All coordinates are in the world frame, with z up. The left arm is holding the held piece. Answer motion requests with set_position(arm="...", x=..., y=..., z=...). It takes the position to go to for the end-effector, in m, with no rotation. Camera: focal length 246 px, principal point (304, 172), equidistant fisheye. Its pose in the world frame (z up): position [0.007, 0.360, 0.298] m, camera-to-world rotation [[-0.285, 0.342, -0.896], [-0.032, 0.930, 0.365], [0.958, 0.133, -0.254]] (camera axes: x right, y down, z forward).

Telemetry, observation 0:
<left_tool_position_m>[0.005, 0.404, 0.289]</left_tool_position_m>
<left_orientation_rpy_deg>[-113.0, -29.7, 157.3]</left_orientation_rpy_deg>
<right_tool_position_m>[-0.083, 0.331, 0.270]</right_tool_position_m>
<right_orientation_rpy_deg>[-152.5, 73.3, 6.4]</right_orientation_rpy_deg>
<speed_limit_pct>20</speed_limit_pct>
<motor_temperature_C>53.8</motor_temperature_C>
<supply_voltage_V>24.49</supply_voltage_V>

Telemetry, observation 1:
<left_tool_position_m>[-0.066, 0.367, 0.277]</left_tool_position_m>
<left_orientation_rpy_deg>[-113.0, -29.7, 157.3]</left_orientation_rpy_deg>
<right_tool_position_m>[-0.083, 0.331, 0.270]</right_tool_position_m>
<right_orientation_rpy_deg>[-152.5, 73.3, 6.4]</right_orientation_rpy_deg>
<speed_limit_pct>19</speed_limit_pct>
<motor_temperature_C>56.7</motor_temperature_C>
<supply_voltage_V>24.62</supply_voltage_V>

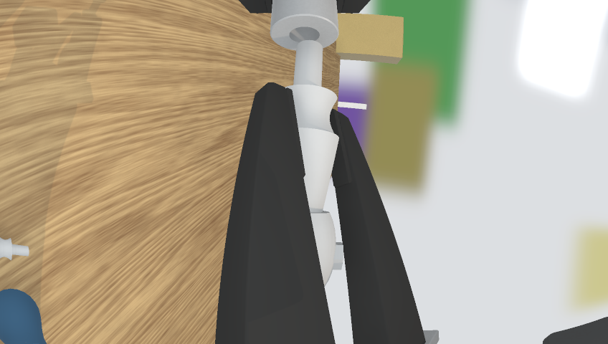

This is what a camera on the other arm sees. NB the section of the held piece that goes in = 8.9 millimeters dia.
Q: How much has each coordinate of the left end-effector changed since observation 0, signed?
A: [-0.071, -0.037, -0.012]
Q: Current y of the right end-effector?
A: 0.331 m
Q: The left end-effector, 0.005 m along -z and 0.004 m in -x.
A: set_position(arm="left", x=-0.070, y=0.367, z=0.272)
